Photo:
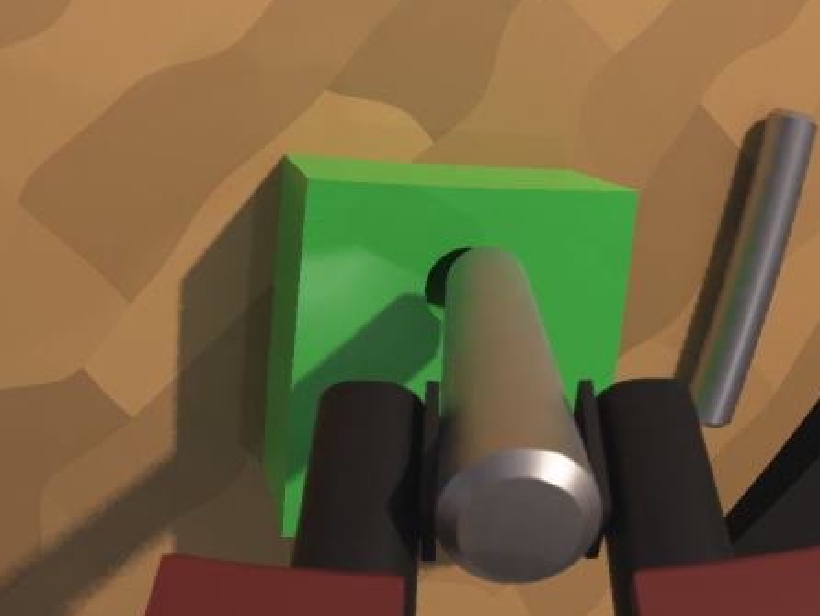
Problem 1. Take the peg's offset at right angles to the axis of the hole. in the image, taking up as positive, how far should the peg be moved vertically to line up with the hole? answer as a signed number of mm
-4.5 mm
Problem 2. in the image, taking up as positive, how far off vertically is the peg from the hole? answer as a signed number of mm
+4.5 mm
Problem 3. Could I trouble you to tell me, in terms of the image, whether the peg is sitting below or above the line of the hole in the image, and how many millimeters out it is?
Above, 4.5 mm
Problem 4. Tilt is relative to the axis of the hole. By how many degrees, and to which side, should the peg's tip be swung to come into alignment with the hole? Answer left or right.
18.6 degrees, left
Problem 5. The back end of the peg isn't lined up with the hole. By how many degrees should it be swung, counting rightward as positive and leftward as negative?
+18.6°
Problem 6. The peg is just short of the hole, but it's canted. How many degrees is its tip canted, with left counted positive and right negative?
-18.6°
